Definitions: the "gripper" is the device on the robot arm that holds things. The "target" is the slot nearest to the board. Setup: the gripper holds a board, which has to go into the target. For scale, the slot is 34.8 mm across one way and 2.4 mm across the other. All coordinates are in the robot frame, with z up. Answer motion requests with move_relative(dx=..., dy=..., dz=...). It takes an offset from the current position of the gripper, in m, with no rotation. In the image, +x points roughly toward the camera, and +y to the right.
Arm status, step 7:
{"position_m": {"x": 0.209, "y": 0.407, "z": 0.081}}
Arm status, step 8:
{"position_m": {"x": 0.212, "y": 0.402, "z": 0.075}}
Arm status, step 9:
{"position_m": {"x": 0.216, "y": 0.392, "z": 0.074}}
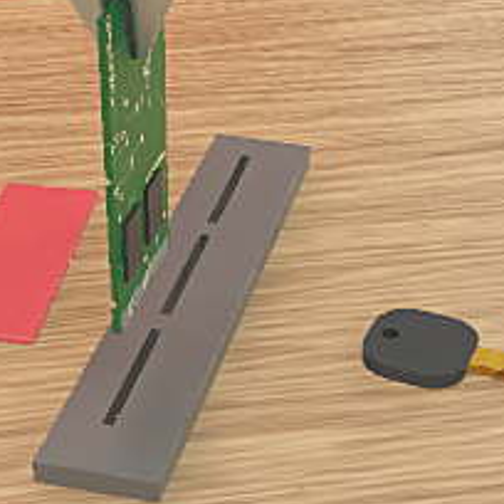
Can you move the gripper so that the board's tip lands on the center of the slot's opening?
move_relative(dx=0.007, dy=-0.002, dz=-0.016)
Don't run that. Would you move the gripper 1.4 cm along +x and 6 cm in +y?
move_relative(dx=0.014, dy=0.060, dz=0.000)
